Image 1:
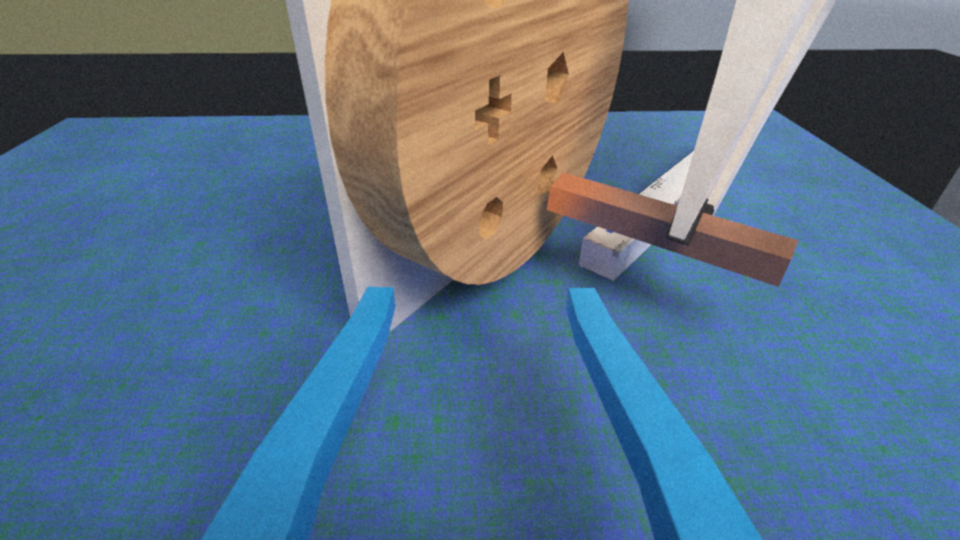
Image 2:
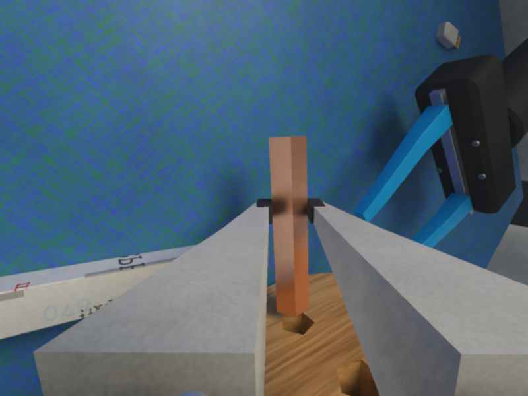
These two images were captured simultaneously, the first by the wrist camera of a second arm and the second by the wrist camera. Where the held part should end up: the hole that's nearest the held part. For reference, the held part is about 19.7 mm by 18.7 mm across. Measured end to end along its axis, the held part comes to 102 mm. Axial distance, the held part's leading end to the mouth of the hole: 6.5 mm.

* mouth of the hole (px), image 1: (547, 176)
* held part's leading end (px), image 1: (556, 193)
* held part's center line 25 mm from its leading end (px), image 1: (604, 208)
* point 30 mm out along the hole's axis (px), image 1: (604, 193)
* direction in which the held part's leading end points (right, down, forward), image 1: [-0.82, -0.35, 0.46]
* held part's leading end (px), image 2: (291, 306)
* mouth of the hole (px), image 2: (296, 322)
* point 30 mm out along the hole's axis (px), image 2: (295, 276)
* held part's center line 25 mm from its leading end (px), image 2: (290, 269)
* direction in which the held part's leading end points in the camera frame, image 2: [0.05, 0.97, 0.22]
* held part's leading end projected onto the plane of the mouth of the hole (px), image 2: (292, 315)
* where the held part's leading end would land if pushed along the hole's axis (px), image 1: (544, 189)

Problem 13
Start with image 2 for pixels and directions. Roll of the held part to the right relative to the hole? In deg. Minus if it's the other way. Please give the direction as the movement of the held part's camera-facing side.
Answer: -7

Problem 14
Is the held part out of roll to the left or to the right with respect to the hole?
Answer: left

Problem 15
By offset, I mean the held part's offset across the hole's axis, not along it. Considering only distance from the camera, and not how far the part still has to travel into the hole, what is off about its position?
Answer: It is too far from the camera

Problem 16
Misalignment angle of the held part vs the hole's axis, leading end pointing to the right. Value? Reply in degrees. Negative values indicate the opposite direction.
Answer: 0

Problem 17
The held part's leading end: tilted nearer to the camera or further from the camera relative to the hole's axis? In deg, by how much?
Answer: 0 degrees

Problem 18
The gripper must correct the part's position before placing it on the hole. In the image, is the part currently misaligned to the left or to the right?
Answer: To the left

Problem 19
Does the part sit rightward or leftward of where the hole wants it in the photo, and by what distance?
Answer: Leftward, 2.7 mm
